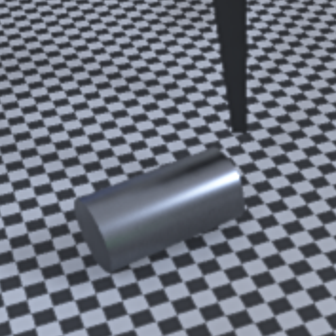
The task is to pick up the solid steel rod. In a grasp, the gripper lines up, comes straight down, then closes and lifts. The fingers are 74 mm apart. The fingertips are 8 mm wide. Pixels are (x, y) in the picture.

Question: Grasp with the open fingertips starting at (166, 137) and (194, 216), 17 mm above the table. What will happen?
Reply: A finger hits the solid steel rod on the way in.
